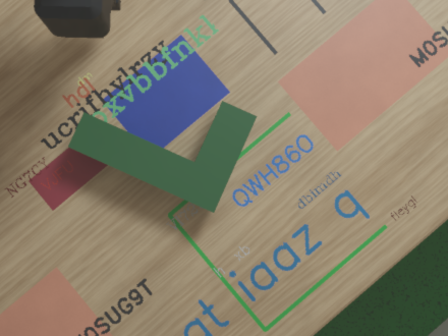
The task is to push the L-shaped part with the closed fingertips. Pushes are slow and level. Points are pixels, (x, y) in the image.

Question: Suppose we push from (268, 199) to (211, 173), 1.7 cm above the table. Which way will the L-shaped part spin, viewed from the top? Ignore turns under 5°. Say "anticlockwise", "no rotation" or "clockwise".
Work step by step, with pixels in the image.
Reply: In the image, it goes mostly left.
The center of mass is at (171, 156).
The push's line passes through the center of mass.
Pushing left, through the center of mass, slides it with almost no turn.
Answer: no rotation
